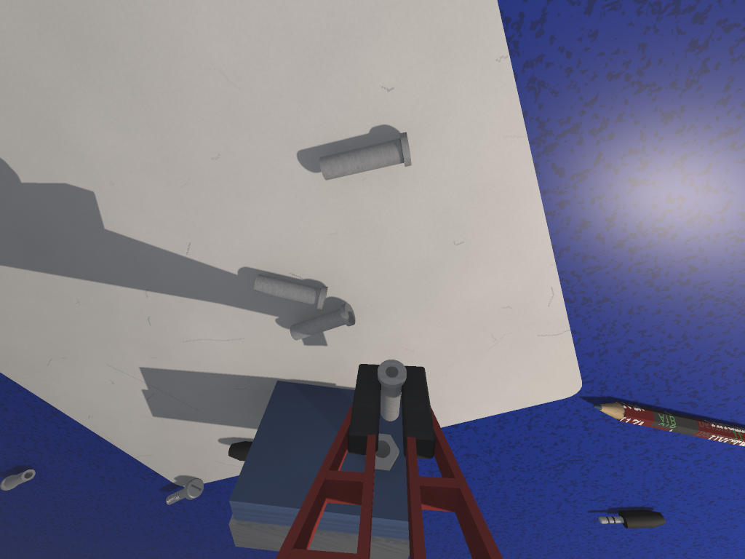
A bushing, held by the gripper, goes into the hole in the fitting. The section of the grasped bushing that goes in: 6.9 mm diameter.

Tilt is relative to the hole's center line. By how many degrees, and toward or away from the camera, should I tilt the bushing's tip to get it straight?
10.2 degrees, toward the camera.
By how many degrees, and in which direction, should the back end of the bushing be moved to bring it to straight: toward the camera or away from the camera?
10.2°, away from the camera
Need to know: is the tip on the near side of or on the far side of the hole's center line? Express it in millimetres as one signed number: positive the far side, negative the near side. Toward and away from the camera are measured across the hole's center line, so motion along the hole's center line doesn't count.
1
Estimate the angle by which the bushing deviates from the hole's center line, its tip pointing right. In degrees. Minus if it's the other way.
5.1
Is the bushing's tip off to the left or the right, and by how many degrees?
The right, 5.1°
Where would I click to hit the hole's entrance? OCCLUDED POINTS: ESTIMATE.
(381,448)
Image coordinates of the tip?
(389,412)
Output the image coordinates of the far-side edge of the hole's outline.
(383,440)
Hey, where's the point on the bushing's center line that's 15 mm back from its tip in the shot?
(391,390)
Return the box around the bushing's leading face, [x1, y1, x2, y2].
[380, 403, 399, 421]
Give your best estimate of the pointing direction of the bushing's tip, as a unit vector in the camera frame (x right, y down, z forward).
[0.01, 0.77, 0.64]
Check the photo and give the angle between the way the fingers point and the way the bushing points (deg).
72.3
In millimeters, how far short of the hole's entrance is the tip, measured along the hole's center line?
23 mm
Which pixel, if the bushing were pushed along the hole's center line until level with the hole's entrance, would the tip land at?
(381,446)
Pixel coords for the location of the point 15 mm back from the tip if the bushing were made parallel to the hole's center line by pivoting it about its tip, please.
(396,385)
